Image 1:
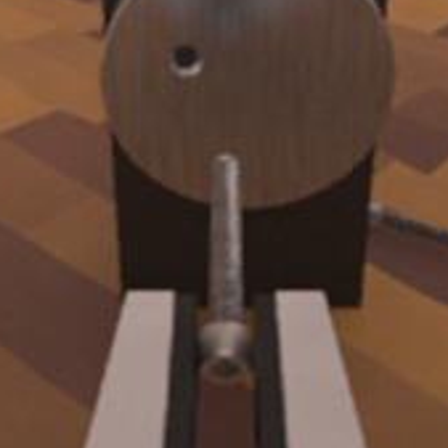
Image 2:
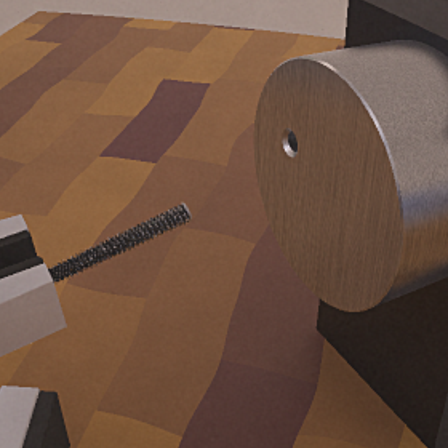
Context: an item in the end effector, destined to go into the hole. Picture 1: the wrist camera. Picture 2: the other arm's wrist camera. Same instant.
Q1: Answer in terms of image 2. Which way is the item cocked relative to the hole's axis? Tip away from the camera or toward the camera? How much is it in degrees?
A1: 7° toward
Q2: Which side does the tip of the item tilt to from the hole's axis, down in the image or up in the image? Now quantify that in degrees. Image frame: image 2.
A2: 10° up
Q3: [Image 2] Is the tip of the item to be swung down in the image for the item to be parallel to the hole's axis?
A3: Yes
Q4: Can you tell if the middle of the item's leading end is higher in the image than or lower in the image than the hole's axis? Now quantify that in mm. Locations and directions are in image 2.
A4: 7.9 mm lower
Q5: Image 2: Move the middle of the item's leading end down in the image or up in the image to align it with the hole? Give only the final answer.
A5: Up
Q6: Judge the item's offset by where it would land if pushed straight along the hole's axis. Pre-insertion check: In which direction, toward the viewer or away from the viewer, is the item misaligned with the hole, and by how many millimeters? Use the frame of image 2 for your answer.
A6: Toward the viewer, 3.1 mm
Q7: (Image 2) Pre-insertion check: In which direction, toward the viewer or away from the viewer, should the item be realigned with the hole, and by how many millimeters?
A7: Away from the viewer, 3.1 mm
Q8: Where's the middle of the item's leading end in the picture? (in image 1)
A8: (226, 164)
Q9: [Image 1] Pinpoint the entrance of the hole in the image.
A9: (185, 59)
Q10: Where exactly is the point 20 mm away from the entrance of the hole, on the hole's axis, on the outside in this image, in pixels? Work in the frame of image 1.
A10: (179, 114)
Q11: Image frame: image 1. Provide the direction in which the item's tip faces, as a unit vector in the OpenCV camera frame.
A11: [0.01, -0.58, 0.81]
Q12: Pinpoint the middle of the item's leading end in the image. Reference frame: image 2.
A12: (187, 211)
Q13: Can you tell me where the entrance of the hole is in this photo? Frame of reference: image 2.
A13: (289, 142)
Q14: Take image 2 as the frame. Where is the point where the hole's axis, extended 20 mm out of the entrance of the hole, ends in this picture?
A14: (200, 164)
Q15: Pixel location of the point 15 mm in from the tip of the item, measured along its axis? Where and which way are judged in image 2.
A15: (114, 246)
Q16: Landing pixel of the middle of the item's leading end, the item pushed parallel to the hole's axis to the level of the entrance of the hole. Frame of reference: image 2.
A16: (307, 179)
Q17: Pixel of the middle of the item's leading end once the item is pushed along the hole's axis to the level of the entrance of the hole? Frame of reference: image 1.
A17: (226, 85)
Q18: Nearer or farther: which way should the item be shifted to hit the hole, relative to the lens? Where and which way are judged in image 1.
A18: Nearer
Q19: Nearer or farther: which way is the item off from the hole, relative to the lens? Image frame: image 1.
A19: Farther
